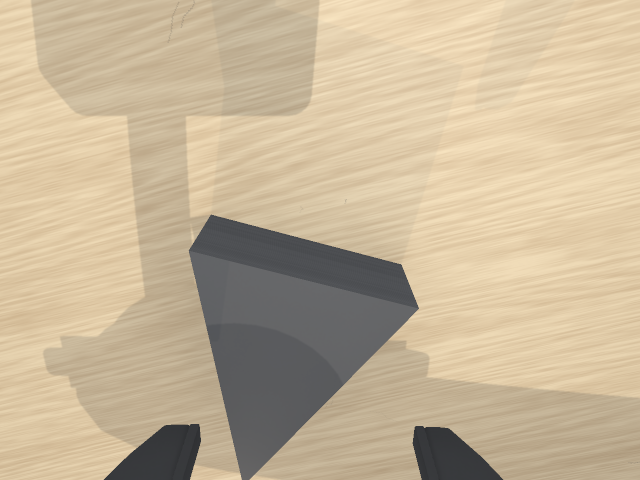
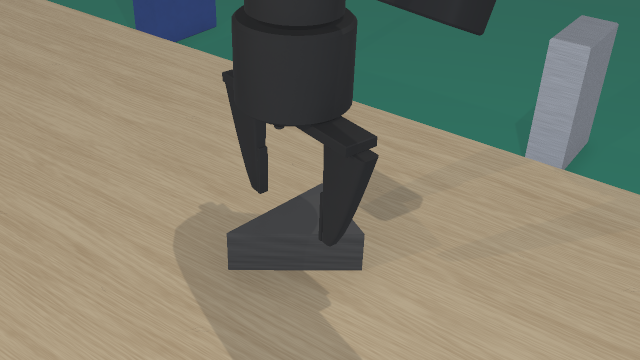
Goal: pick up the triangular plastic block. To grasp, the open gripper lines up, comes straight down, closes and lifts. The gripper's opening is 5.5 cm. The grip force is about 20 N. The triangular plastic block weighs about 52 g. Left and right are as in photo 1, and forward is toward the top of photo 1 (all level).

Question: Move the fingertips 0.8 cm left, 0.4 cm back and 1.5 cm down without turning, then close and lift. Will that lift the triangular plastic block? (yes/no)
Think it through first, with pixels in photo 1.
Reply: Open fingertips: (187, 402) and (375, 404)
Their height above the table: 2.2 cm
Way in: clear.
The fingers overlap it by 0.5 cm from their tips.
Width at the pads: 2.5 cm
Once gripped, the pads press on it about 20° from head-on.
Weight: about 52 g
Center of mass: (285, 330), 2.0 cm horizontally from the middle of where it's gripped
The pads can hold that.
Answer: yes

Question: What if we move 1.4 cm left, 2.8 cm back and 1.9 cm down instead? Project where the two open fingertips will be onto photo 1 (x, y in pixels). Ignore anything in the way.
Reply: (178, 457) and (352, 458)
